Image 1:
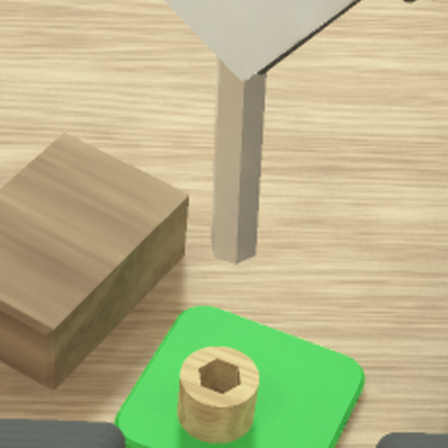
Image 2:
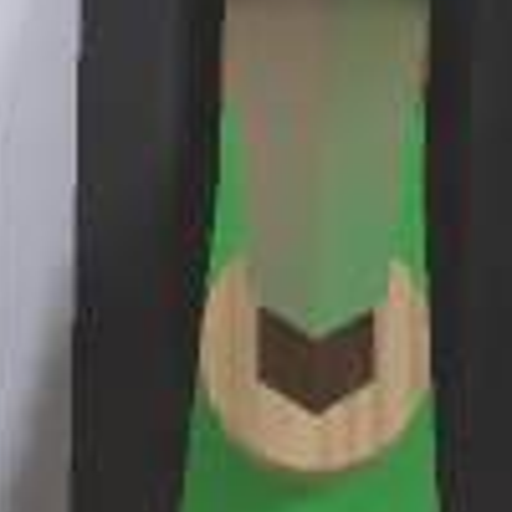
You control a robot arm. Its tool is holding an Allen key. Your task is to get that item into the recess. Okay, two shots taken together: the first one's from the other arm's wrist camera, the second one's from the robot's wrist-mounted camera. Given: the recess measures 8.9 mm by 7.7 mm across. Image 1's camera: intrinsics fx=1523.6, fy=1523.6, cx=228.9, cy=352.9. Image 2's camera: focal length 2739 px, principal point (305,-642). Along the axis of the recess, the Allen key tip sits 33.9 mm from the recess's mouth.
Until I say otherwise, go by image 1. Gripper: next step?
Tilt the Allen key's top 2.9 degrees to the right, pivoting on its bottom. Then slide it straight in.
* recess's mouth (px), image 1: (219,376)
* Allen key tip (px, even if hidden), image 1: (233,249)
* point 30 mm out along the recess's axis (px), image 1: (232,265)
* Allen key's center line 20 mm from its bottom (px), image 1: (237,161)
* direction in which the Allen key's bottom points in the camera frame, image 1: [-0.03, 0.67, 0.74]
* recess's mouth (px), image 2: (316,343)
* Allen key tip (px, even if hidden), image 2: (318,258)
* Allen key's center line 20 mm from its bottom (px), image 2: (321,167)
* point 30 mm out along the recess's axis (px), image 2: (318,271)
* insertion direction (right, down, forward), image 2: [0.00, 0.45, 0.89]
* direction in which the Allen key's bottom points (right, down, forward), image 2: [0.00, 0.50, 0.87]
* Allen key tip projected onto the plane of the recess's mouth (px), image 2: (316,341)
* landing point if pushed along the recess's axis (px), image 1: (219,375)
